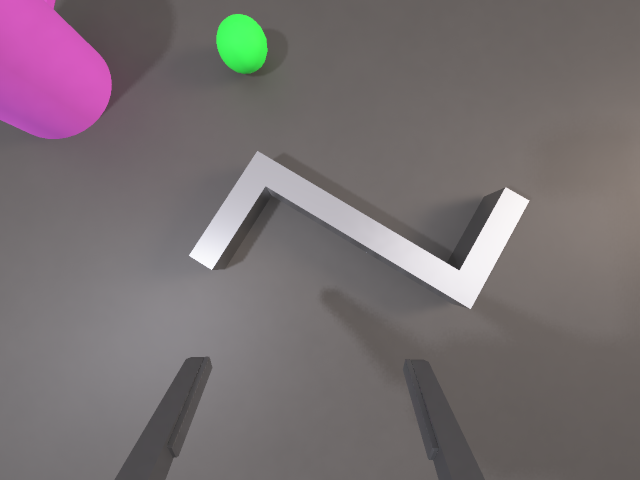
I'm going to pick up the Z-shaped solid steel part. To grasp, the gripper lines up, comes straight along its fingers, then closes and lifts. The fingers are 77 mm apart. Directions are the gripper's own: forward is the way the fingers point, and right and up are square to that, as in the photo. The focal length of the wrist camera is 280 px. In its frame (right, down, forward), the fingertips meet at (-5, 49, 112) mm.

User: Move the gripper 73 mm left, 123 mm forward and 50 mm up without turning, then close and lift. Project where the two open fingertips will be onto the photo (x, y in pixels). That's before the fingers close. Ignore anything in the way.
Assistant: (154, 158) and (265, 160)

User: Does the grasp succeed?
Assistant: No
